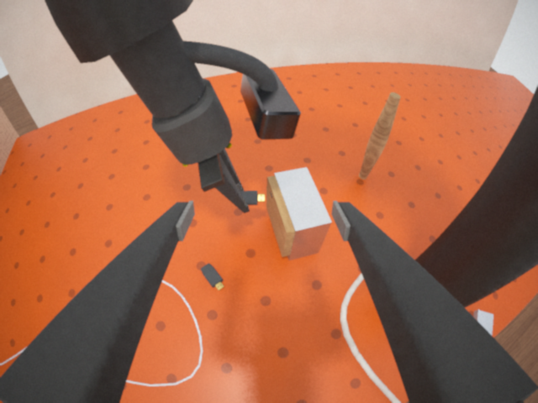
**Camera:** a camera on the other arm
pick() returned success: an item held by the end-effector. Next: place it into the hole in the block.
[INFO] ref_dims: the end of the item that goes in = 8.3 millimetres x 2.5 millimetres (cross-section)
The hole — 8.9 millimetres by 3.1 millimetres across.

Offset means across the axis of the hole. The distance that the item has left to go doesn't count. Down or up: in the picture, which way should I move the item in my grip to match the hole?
up

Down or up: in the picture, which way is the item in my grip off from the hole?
down

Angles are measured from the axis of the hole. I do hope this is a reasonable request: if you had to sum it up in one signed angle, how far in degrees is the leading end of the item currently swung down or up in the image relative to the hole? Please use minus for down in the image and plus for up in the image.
-11°
